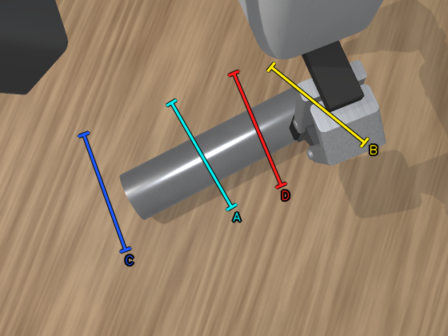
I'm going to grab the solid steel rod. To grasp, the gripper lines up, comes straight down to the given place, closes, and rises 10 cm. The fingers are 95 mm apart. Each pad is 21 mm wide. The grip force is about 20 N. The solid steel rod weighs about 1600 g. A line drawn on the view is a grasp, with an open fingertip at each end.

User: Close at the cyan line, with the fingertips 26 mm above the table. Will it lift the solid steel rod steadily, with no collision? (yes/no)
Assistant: no
